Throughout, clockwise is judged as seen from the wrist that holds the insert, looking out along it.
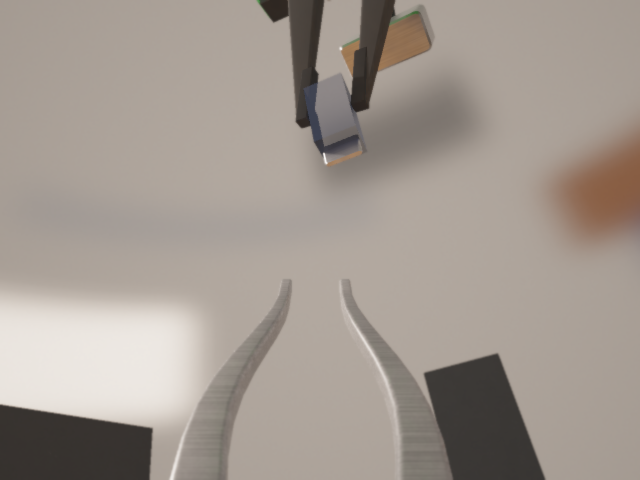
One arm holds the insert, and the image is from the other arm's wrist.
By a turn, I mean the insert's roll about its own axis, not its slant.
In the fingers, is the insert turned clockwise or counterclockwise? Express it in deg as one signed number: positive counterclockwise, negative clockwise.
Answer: 8
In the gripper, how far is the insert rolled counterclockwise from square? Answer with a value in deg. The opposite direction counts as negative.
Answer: 8
